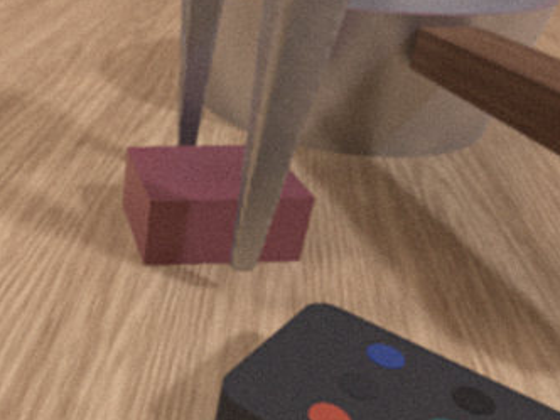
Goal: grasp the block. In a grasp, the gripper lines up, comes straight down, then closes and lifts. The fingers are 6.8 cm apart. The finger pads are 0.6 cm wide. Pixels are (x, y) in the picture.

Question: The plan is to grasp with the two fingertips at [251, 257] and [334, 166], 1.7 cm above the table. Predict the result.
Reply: It slips out as the fingers close.
